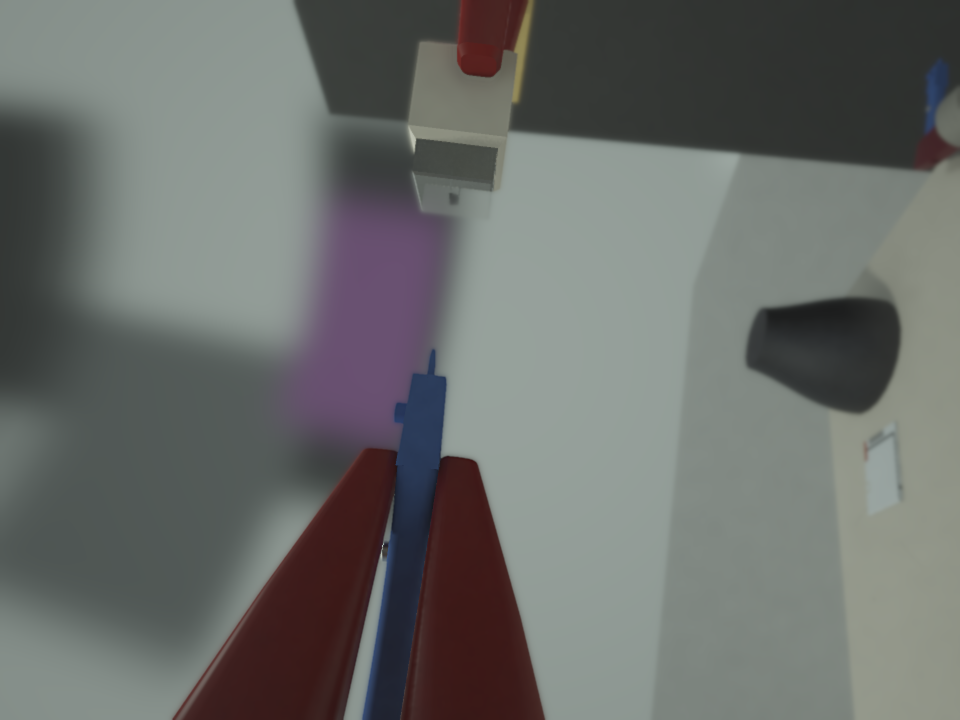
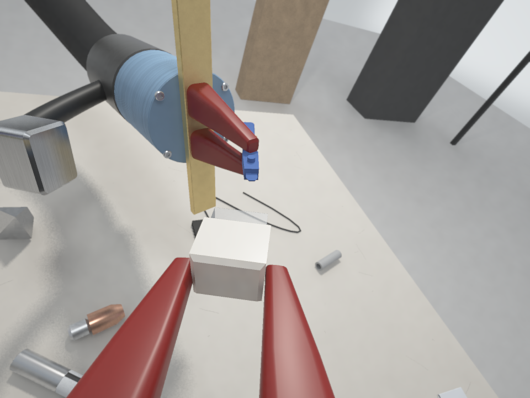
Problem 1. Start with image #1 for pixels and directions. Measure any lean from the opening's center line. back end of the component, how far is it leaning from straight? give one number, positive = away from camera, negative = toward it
-10°
